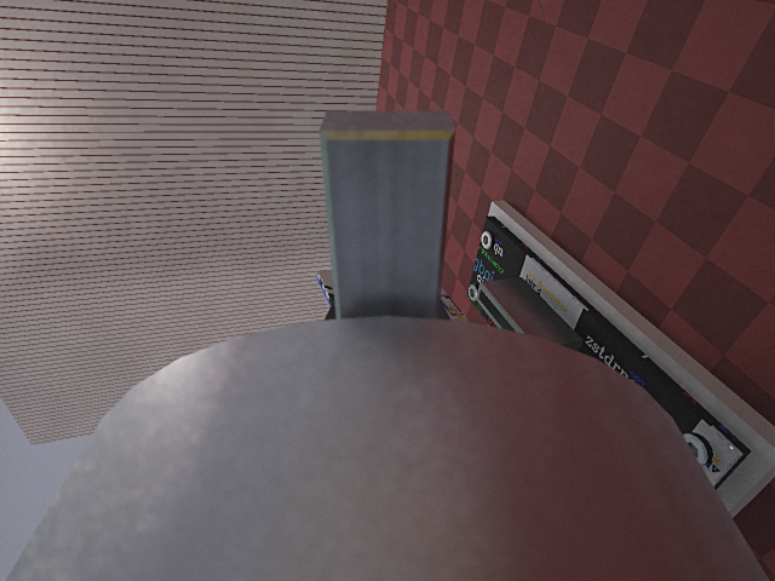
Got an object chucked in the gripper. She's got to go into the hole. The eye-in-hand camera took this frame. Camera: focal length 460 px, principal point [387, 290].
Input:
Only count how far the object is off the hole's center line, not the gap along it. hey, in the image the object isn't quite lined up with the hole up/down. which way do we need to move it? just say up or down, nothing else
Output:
down
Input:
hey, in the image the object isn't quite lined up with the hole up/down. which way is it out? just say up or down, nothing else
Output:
up
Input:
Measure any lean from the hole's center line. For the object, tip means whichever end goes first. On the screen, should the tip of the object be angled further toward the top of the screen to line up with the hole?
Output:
Yes
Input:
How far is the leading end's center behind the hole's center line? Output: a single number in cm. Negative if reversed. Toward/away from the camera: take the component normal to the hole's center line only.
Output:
+0.21
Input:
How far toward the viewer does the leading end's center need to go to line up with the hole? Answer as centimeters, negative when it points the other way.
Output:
+0.21
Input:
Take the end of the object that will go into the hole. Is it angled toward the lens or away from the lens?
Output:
Away from the lens
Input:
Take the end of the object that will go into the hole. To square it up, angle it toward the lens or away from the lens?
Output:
Toward the lens
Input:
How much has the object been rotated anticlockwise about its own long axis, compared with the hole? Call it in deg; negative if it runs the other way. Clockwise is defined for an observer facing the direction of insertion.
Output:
0
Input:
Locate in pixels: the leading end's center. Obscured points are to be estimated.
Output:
[448, 299]
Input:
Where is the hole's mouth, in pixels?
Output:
[502, 321]
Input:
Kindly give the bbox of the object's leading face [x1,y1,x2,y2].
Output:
[426, 271, 473, 332]
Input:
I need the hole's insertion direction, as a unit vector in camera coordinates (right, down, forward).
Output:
[0.94, -0.11, 0.32]
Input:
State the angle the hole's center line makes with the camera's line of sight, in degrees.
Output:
58
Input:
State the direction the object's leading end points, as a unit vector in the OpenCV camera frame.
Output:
[0.90, -0.02, 0.44]
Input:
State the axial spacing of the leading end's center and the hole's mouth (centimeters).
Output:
1.34
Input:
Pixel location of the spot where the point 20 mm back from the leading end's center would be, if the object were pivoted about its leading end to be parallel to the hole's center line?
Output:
[374, 309]
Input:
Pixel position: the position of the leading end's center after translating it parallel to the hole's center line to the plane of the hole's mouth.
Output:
[493, 293]
